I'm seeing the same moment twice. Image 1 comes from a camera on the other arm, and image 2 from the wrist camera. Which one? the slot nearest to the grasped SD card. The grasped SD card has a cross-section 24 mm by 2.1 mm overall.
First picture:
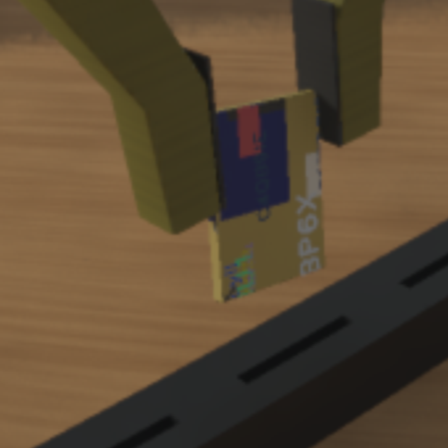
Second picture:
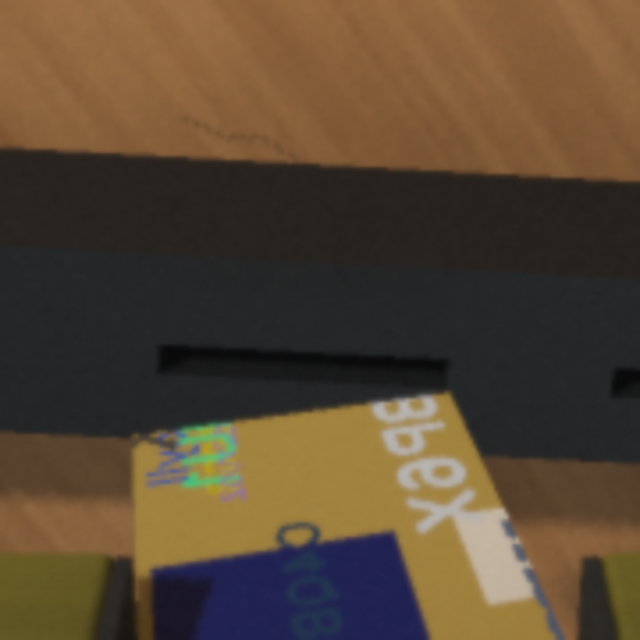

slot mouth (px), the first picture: (296, 348)
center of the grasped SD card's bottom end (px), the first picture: (271, 283)
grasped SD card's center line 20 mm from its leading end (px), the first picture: (265, 171)
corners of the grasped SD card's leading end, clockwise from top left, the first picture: (214, 300), (317, 265), (325, 267), (222, 303)
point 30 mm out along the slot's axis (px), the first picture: (282, 200)
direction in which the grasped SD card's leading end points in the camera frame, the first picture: [0.03, 0.98, 0.18]
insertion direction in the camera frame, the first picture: [0.03, 0.90, 0.43]
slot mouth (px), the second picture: (303, 366)
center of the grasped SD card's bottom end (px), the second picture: (294, 425)
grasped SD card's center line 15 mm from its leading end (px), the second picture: (329, 568)
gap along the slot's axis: 11.7 mm
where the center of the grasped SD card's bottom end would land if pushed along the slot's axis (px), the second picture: (301, 319)
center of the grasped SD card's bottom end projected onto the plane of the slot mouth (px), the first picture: (277, 338)

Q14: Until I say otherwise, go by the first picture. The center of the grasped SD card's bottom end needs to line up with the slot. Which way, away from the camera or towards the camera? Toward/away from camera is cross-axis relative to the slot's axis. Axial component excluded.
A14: towards

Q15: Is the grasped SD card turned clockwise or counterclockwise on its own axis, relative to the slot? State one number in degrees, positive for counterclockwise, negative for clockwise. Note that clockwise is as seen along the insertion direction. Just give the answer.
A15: 3

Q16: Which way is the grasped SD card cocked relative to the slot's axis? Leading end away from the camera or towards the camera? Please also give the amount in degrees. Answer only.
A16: 15° towards

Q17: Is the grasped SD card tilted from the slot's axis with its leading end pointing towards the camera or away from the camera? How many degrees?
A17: 15° towards

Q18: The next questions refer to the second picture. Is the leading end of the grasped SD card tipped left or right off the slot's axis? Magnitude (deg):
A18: 11° left

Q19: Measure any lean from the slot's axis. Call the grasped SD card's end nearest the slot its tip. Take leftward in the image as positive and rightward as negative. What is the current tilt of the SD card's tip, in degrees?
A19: 11°
